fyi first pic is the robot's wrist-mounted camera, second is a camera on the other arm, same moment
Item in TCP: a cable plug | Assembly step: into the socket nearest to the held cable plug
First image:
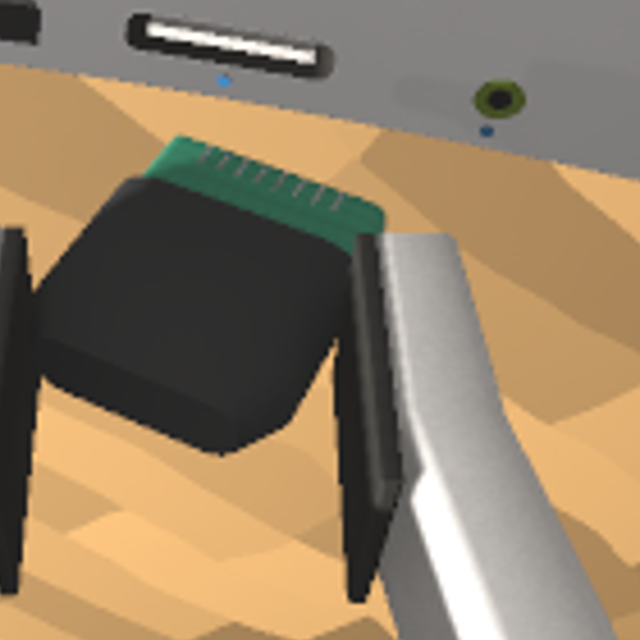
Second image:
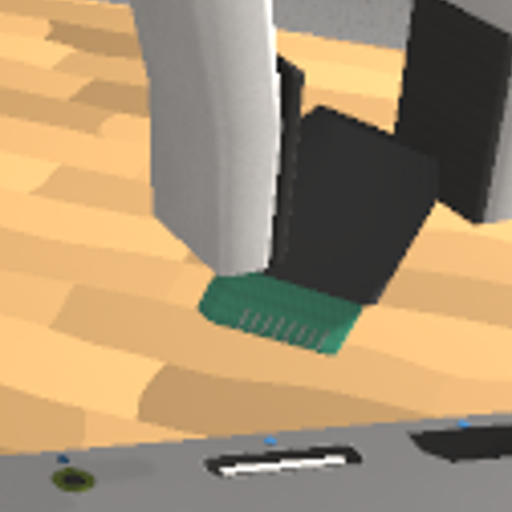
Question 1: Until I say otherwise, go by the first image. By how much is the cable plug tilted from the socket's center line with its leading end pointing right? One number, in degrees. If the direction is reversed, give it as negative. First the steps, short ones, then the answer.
Leading end at [276, 185]
30 mm back along its center line: [159, 354]
If it were straight, that would be at [261, 385]
The difference has a component of 105.4 px left
At about 9.61 px/mm, that's 105.4 / 9.61 = 11.0 mm
Its rear end leans asin(11.0 / 30) = 22° that way, so its leading end points right
Answer: 22

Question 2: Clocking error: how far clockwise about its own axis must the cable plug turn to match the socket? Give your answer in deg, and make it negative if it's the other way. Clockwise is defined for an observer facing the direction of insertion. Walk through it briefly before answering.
Across its leading end, its midline runs from [171, 148] to [386, 225]
Matched to the socket, that would run from [172, 137] to [383, 235]
So it's rolled about 7° counterclockwise
Answer: 7

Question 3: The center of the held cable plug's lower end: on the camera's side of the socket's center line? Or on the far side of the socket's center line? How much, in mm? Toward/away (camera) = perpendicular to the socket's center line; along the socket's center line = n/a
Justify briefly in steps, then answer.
The first image: leading end at [276, 185], socket at [230, 46]
The second image: leading end at [267, 332], socket at [284, 461]
Let g be the gap along the axis, d the offset away from the first image's camera, and s the offset to the right in the first image
s ≈ 7.5 mm
In the first image it looks 15.8 mm out along the axis: 0.61 g + 0.79 d - 0.03 s = 15.8
In the second image it looks 19.9 mm out along the axis: 0.86 g + 0.42 d - 0.3 s = 19.9
Solving: g = 25.4 mm, d = 0.6 mm
Answer: 0.6 mm to the far side
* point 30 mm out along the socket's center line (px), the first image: [211, 201]
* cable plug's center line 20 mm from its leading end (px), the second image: [328, 225]
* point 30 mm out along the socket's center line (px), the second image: [314, 305]
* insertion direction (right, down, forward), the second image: [-0.08, 0.86, 0.51]
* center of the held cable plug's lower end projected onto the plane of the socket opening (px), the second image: [244, 465]
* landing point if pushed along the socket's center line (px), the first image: [285, 56]
